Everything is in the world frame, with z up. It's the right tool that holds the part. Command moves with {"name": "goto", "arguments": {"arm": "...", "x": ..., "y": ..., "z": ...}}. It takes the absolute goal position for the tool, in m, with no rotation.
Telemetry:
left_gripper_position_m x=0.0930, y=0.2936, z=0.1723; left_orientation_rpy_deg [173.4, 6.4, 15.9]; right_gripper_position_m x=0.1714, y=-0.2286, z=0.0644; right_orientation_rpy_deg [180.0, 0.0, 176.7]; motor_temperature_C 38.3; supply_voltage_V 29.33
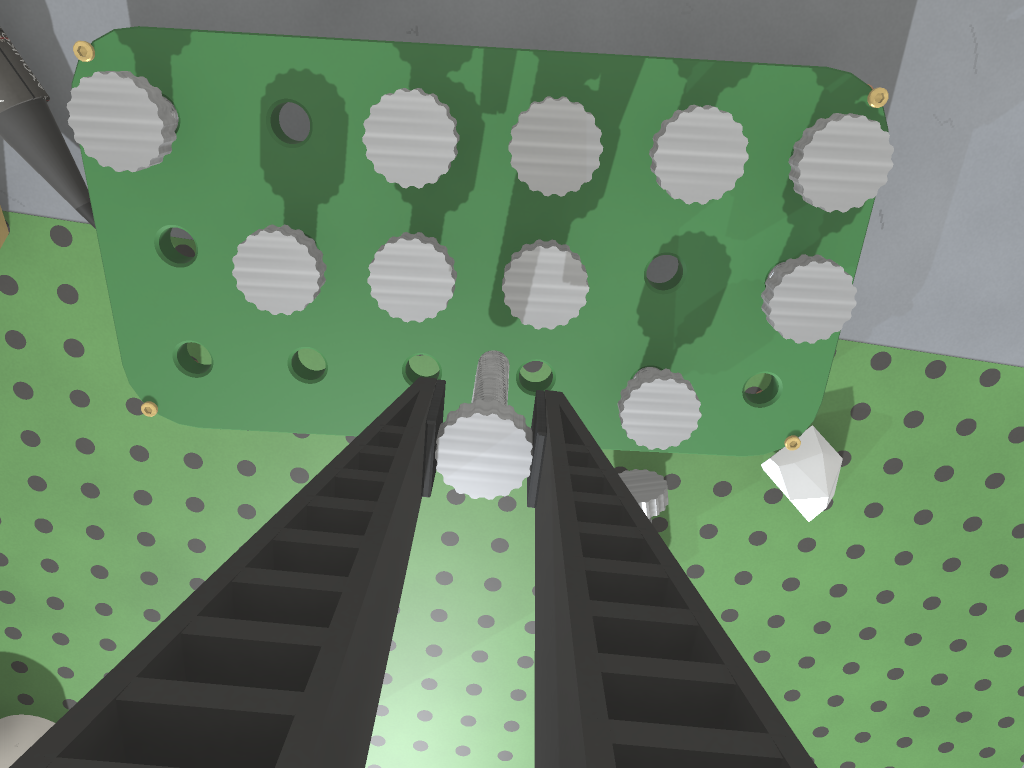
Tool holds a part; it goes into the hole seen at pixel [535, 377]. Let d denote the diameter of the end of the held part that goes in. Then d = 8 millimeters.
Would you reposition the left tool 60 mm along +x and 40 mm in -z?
{"name": "goto", "arguments": {"arm": "left", "x": 0.1530, "y": 0.2936, "z": 0.1323}}
